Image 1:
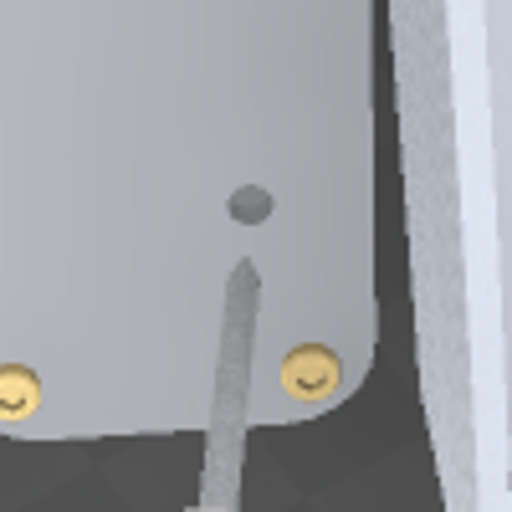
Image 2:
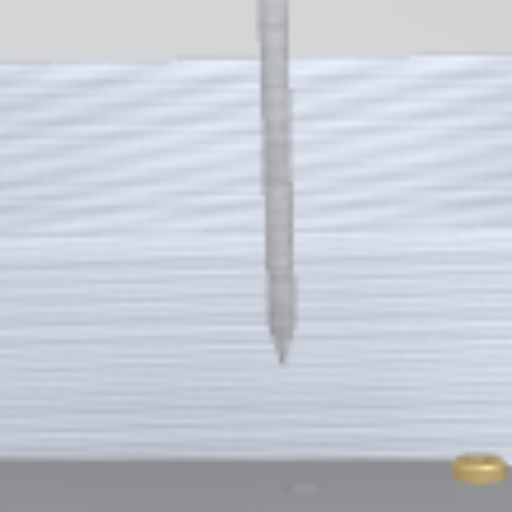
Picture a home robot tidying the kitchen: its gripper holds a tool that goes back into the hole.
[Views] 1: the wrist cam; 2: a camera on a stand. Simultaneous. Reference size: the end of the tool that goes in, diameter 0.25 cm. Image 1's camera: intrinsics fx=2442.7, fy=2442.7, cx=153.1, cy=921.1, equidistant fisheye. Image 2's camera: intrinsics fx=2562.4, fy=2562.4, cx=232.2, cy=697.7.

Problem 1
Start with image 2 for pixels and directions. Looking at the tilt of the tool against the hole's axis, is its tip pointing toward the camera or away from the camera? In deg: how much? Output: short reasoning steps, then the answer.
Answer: If it were straight, the tool would be seen about 76° from end-on
It's seen about 70° from end-on
Its back end leans 76 - 70 = 6° toward the camera, so its tip points away from the camera
Answer: 6° away
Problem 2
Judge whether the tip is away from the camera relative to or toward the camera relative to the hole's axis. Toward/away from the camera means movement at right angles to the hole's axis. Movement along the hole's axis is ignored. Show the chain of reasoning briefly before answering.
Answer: Image 2: tip at [282, 364], hole at [306, 488]
Image 1: tip at [246, 257], hole at [250, 205]
Let g be the gap along the axis, d the offset away from image 2's camera, and s the offset to the right in image 2
s ≈ -2.0 mm
In image 2 it looks 11.2 mm out along the axis: 0.96 g + 0.28 d = 11.2
In image 1 it looks -0.9 mm across the axis (right is positive): 1.0 d - 0.02 s = -0.9
Solving: g = 11.9 mm, d = -0.9 mm
Answer: toward
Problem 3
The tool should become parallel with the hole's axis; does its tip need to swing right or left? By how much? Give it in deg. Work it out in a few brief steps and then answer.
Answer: Tip at [282, 364]
20 mm back along its center line: [276, 147]
If it were straight, that would be at [279, 141]
The difference has a component of 3.0 px left
At about 11.45 px/mm, that's 3.0 / 11.45 = 0.3 mm
Its back end leans asin(0.3 / 20) = 1° that way, so its tip points right
Answer: 1° left
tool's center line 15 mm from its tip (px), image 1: [234, 361]
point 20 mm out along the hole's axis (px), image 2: [303, 274]
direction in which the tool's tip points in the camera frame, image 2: [0.04, 0.89, 0.46]
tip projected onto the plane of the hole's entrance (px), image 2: [284, 491]
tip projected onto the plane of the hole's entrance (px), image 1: [236, 184]
